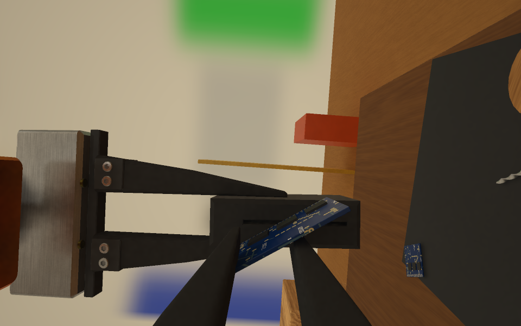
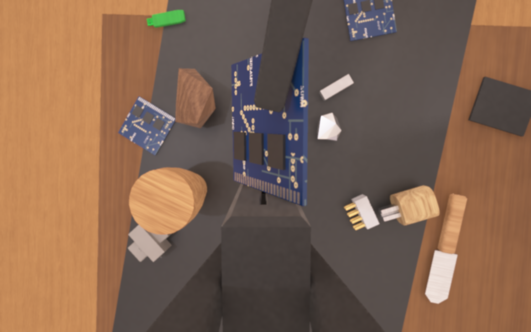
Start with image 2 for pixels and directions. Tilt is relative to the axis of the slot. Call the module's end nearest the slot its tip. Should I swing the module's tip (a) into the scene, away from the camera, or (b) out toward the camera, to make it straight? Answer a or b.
b
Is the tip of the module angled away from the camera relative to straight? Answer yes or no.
yes
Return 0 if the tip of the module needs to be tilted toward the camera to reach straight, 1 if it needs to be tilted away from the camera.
0
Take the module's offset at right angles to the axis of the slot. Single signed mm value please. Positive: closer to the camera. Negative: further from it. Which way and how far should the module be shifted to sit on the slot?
-7
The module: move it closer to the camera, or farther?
Farther
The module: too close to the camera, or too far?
Too close
